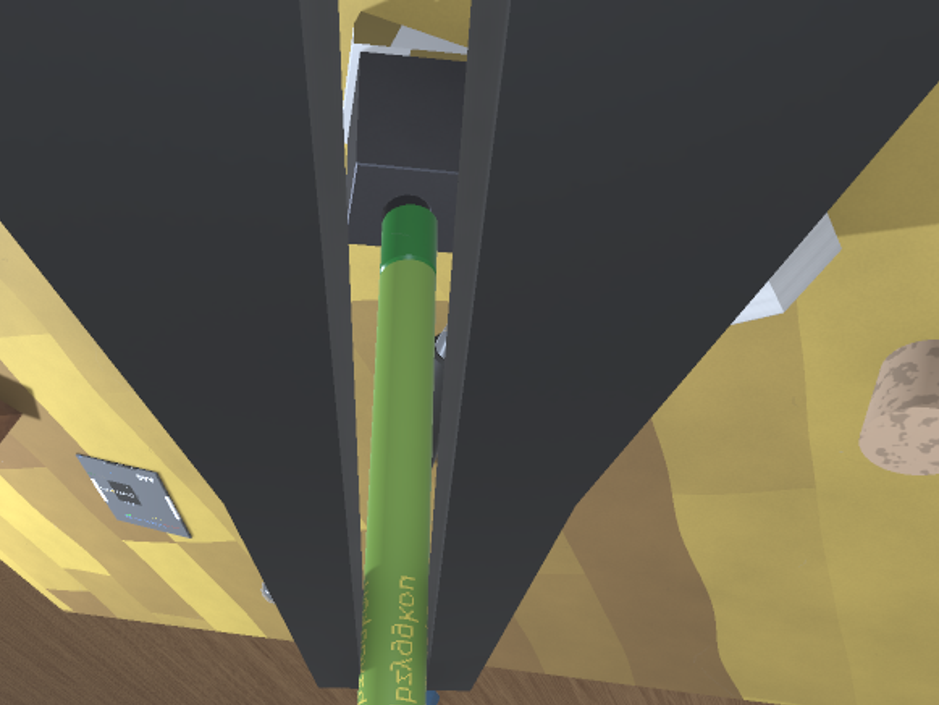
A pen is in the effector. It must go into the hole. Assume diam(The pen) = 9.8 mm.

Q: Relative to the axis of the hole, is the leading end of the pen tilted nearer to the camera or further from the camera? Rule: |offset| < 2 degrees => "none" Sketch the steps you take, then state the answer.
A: Leading end at [409, 221]
50 mm back along its center line: [400, 463]
If it were straight, that would be at [407, 463]
The difference has a component of 0.3 px further from the camera
At about 3.29 px/mm, that's 0.3 / 3.29 = 0.1 mm
Its rear end leans asin(0.1 / 50) = 0° that way
Answer: none
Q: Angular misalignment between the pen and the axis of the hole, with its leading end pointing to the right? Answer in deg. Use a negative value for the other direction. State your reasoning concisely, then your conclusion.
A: Leading end at [409, 221]
50 mm back along its center line: [400, 463]
If it were straight, that would be at [407, 463]
The difference has a component of 6.7 px to the left
At about 6.29 px/mm, that's 6.7 / 6.29 = 1.1 mm
Its rear end leans asin(1.1 / 50) = 1° that way, so its leading end points to the right
Answer: 1
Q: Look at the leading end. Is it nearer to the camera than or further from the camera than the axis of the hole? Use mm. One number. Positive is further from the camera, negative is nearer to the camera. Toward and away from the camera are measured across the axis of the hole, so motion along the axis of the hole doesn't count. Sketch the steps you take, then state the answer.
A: Leading end at [409, 221], hole at [406, 214]
Gap along the axis ≈ 34.0 mm
Pushed straight in, it lands at [411, 84]
Its miss has a component of 128.9 px nearer to the camera
Scale that way ≈ 3.93 px/mm
Offset = 128.9 / 3.93 = 32.8 mm
Answer: -32.8
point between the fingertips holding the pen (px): [394, 650]
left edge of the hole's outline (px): [383, 215]
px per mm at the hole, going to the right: 4.5
